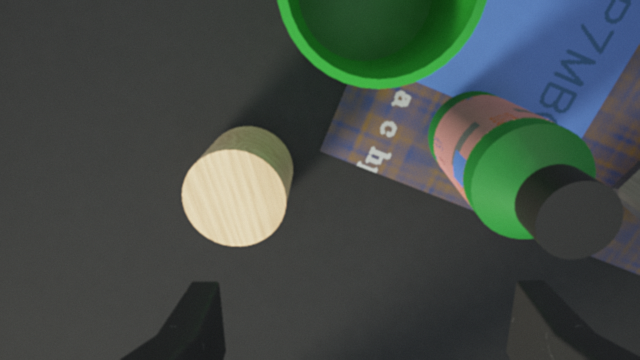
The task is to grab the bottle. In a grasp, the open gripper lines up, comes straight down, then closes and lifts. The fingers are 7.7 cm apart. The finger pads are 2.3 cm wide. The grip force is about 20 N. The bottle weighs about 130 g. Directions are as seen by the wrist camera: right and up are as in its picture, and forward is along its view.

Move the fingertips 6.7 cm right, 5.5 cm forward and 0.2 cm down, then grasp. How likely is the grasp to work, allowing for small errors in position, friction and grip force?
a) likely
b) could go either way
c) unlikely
c
